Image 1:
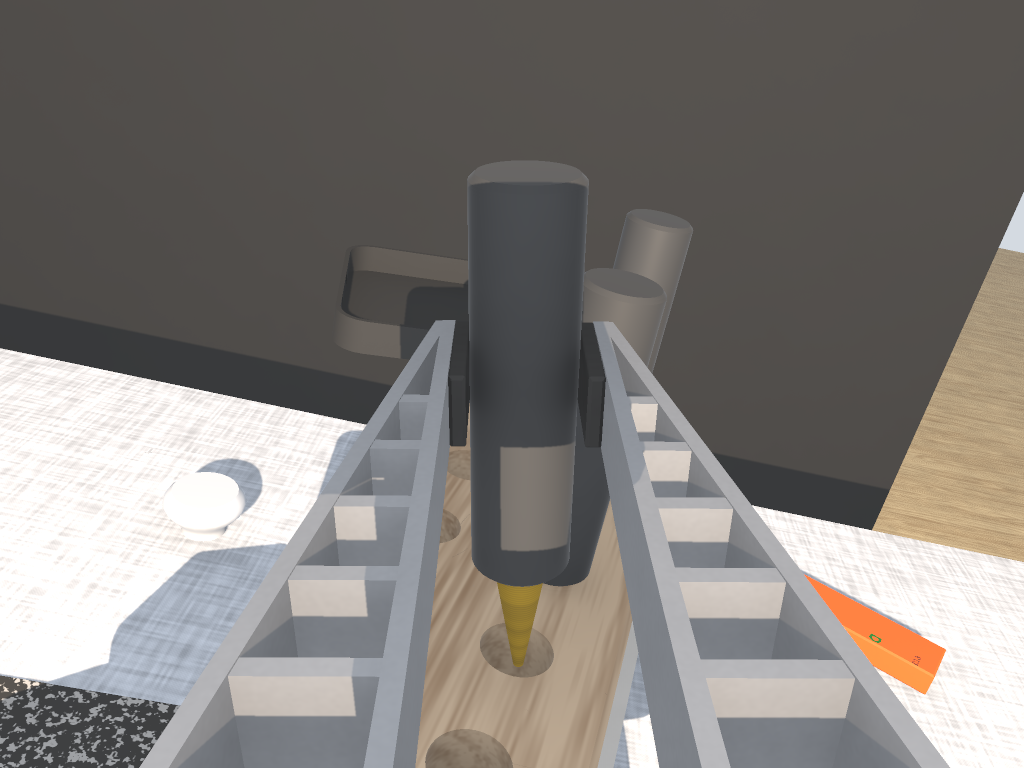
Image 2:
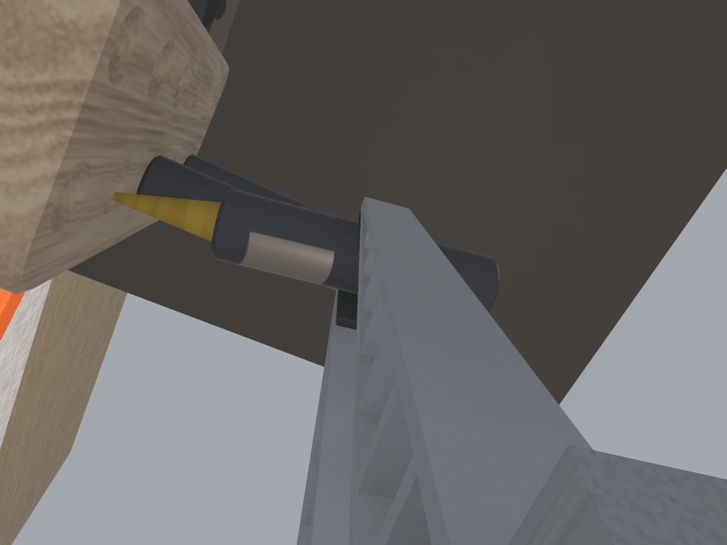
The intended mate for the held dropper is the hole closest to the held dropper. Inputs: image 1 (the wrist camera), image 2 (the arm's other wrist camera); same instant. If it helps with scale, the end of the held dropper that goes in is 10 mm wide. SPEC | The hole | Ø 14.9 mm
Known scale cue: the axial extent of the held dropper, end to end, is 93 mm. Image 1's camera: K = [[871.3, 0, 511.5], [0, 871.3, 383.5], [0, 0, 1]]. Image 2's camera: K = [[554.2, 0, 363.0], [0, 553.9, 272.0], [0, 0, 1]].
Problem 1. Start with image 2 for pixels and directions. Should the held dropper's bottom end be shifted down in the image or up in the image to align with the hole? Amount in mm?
up, 2.3 mm
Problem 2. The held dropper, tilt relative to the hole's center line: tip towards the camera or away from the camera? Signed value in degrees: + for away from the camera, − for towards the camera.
5
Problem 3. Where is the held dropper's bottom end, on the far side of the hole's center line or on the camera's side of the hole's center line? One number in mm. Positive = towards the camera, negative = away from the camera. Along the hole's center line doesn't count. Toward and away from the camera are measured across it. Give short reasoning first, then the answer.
Image 2: tip at (114, 196), hole at (116, 187)
Image 1: tip at (518, 663), hole at (516, 649)
Let g be the gap along the axis, d the offset away from image 2's camera, and s the offset downward in image 2
s ≈ 2.3 mm
In image 2 it looks 0.3 mm out along the axis: 0.97 g + 0.22 d = 0.3
In image 1 it looks -2.4 mm out along the axis: 0.74 g + 0.64 d - 0.18 s = -2.4
Solving: g = 1.4 mm, d = -4.7 mm
Answer: 4.7
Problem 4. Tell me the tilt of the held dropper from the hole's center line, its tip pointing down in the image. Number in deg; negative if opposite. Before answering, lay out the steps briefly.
Tip at (114, 196)
50 mm back along its center line: (321, 248)
If it were straight, that would be at (310, 277)
The difference has a component of 30.1 px up in the image
At about 4.0 px/mm, that's 30.1 / 4.0 = 7.5 mm
Its tail end leans asin(7.5 / 50) = 9° that way, so its tip points down in the image
Answer: 9
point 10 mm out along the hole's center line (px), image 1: (526, 609)
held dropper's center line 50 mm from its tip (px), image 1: (522, 436)
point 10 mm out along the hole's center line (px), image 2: (157, 203)
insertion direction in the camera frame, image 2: [-0.90, -0.38, -0.21]
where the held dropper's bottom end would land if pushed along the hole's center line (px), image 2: (108, 193)
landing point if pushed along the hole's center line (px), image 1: (516, 668)
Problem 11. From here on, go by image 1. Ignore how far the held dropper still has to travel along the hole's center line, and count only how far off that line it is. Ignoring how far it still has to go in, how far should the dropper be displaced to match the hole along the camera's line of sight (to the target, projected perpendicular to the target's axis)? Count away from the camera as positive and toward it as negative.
+5.2 mm
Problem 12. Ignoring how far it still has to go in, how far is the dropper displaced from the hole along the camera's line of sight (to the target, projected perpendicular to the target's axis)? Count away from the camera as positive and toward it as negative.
-5.2 mm
